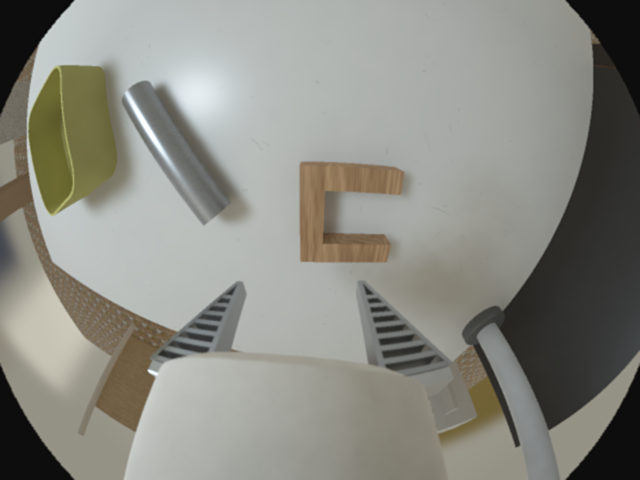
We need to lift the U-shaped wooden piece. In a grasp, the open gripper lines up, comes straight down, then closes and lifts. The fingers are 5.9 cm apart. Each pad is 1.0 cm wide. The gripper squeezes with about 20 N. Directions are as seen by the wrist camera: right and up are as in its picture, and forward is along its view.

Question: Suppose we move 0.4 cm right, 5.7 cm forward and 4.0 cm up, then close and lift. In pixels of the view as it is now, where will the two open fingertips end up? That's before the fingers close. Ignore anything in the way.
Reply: (274, 222) and (349, 220)

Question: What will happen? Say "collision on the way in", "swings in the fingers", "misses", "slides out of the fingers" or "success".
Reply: misses

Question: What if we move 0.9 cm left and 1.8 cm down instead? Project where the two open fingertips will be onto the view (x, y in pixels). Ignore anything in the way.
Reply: (232, 318) and (339, 320)

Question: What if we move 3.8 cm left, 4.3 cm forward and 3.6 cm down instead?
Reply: (222, 317) and (294, 321)

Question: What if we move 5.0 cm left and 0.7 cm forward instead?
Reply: (178, 280) and (263, 284)

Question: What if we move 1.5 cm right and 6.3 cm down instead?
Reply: (278, 385) and (374, 382)
